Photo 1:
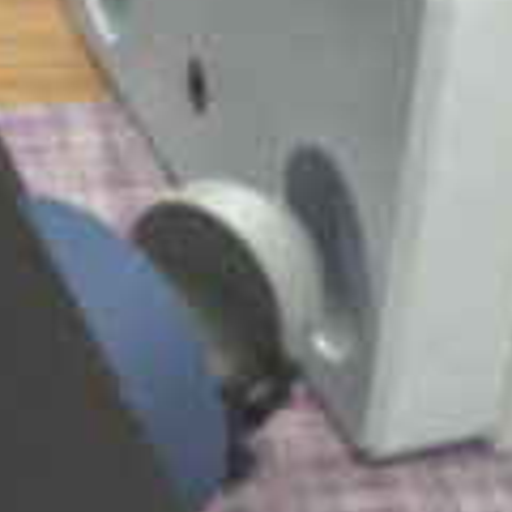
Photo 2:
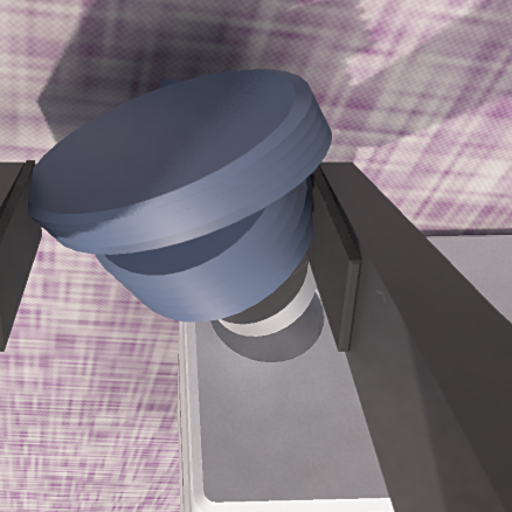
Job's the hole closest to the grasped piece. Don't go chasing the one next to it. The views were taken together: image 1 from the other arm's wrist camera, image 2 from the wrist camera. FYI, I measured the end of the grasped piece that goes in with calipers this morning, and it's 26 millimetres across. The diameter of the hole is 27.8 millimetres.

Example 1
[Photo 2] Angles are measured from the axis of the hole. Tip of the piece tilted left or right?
Right
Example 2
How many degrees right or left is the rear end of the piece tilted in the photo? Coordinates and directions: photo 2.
25.9° left.
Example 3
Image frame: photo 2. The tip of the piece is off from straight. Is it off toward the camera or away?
away
